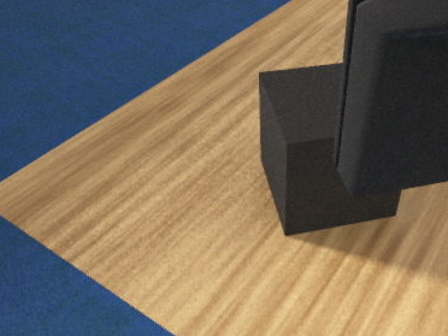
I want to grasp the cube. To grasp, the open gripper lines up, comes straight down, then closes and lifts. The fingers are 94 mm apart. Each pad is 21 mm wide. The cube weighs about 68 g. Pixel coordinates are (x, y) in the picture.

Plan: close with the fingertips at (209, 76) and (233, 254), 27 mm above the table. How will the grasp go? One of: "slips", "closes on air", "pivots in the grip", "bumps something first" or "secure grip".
closes on air
